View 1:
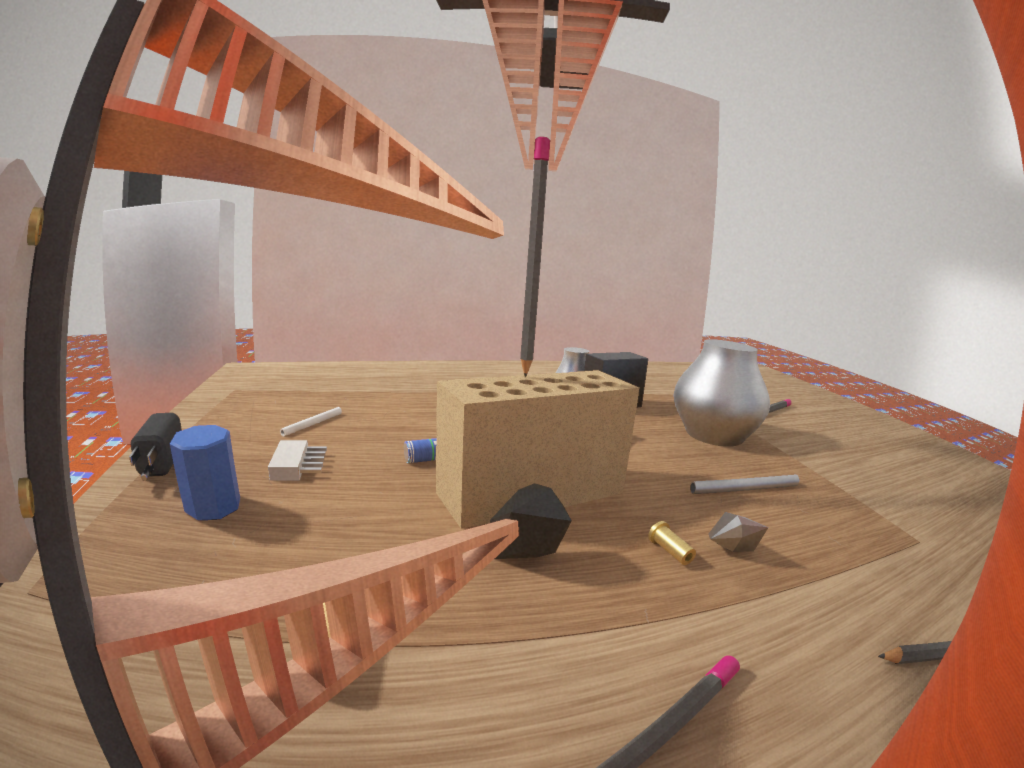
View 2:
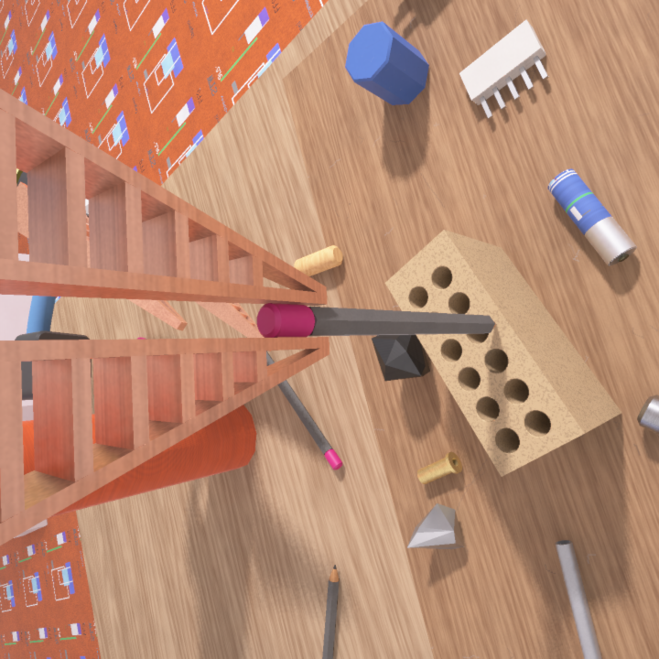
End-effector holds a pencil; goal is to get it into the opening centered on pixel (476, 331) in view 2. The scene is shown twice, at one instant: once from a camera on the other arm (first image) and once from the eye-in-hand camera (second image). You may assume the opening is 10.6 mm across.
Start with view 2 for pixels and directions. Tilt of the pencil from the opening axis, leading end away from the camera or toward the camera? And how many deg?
0°

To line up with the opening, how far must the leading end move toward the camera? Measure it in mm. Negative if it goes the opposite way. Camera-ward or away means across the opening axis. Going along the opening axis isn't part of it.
-8

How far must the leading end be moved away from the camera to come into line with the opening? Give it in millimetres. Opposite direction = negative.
8
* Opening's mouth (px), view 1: [529, 381]
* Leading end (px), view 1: [525, 377]
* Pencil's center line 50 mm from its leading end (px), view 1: [532, 287]
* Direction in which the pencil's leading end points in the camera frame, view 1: [-0.07, 0.96, 0.26]
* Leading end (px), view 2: [495, 324]
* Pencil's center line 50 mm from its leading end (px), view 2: [439, 323]
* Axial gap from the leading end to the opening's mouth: 0 mm
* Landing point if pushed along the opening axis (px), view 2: [495, 324]
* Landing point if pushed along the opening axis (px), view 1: [525, 377]
